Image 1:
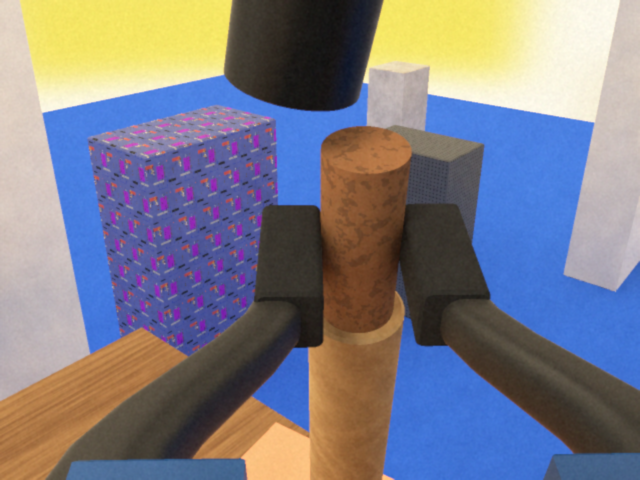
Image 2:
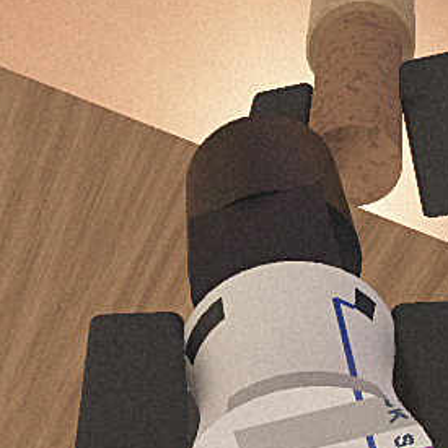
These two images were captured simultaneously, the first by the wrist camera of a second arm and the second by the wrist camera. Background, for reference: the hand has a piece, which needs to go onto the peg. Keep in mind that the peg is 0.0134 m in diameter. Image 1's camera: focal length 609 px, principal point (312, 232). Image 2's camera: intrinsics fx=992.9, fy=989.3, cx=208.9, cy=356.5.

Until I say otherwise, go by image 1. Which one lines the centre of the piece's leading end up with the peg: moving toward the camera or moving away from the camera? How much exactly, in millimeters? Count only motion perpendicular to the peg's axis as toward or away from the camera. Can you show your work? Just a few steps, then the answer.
Image 1: leading end at (292, 83), peg at (366, 148)
Image 2: leading end at (261, 184), peg at (352, 167)
Let g be the gap along the axis, d the offset away from image 1's camera, and s the offset to the right in image 1
s ≈ -11.1 mm
In image 1 it looks 8.9 mm out along the axis: 0.85 g + 0.52 d + 0.04 s = 8.9
In image 2 it looks 2.7 mm out along the axis: 0.56 g - 0.81 d - 0.18 s = 2.7
Solving: g = 8.1 mm, d = 4.7 mm
Final answer: Toward, 4.7 mm
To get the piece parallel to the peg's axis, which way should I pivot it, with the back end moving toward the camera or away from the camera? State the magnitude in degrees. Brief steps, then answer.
Leading end at (292, 83)
10 mm back along its center line: (304, 13)
If it were straight, that would be at (290, 14)
The difference has a component of 2.7 px away from the camera
At about 2.63 px/mm, that's 2.7 / 2.63 = 1.0 mm
Its back end leans asin(1.0 / 10) = 6° that way, so its leading end points toward the camera
Final answer: Toward, 6°
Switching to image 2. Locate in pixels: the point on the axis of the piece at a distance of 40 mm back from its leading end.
(290, 367)
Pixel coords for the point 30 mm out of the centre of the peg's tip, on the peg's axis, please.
(344, 313)
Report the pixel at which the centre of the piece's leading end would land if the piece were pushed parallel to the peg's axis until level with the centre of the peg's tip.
(267, 150)
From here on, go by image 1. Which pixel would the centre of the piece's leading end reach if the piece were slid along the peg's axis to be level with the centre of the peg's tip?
(293, 131)
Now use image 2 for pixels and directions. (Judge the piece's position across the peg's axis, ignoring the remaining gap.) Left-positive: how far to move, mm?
-11.9 mm
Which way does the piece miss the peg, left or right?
left
